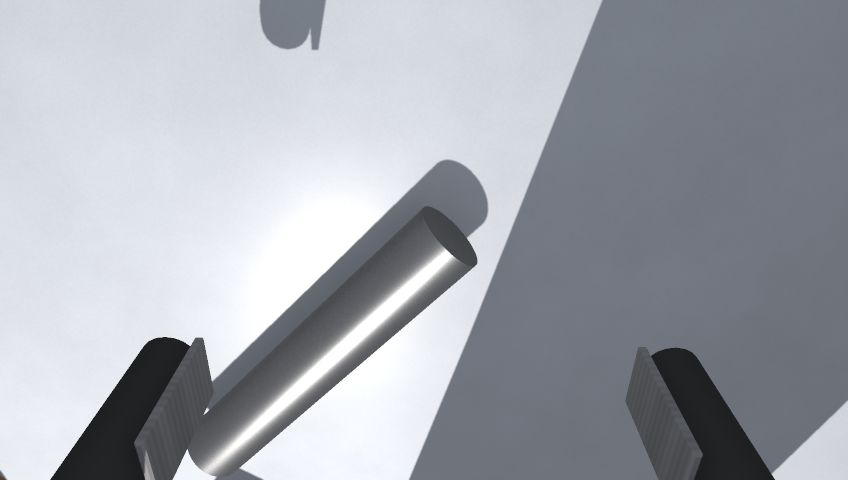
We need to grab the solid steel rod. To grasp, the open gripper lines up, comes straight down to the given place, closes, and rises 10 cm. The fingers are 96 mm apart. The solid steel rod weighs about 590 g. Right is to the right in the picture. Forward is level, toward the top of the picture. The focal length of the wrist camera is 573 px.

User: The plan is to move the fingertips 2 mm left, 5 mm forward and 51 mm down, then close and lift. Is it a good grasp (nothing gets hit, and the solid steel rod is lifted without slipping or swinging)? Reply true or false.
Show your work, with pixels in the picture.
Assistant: Open fingertips: (256, 241) and (574, 248)
Their height above the table: 32 mm
Way in: clear.
Between the pads: nothing. They close 6 mm short of it.
Answer: false
